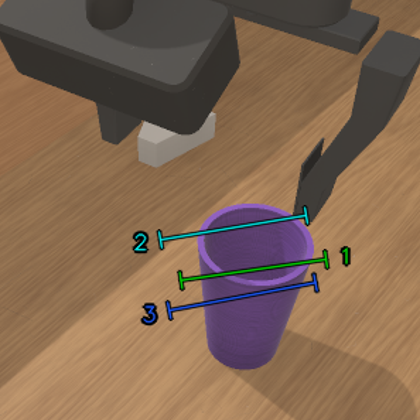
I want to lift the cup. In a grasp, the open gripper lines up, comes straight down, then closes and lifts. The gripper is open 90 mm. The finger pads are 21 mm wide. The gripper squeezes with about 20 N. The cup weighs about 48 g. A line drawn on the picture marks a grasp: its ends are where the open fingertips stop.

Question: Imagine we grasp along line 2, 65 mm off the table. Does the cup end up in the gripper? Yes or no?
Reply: No
